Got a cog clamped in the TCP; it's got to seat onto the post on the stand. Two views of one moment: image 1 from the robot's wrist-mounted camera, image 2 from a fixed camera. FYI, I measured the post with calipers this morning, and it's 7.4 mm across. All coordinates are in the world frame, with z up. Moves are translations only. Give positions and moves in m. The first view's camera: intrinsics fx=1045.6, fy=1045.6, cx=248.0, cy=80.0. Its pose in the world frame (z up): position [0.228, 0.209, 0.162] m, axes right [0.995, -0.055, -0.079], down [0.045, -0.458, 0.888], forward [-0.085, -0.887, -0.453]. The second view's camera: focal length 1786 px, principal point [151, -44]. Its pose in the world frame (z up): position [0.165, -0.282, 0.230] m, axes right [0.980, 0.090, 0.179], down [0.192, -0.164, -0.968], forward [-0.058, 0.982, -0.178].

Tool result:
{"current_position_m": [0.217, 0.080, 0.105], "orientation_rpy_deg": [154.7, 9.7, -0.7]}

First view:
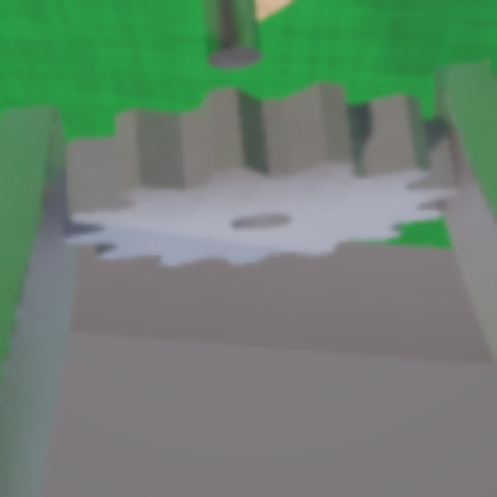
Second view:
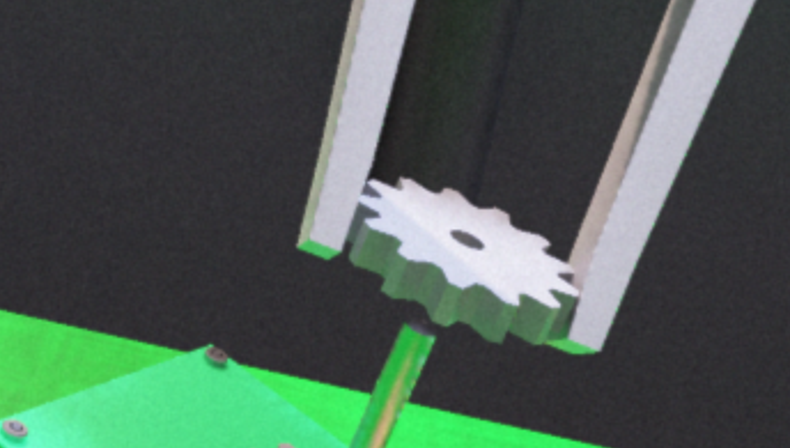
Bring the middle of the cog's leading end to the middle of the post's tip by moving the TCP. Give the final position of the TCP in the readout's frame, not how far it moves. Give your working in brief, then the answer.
Now at [0.217, 0.080, 0.105]
Move by [-0.004, 0.002, -0.013]
x: 0.217 - 0.004 = 0.213
y: 0.080 + 0.002 = 0.082
z: 0.105 - 0.013 = 0.092
Answer: [0.213, 0.082, 0.092]
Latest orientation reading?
[154.7, 9.7, -0.7]
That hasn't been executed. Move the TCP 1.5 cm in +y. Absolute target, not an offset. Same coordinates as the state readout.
[0.217, 0.095, 0.105]
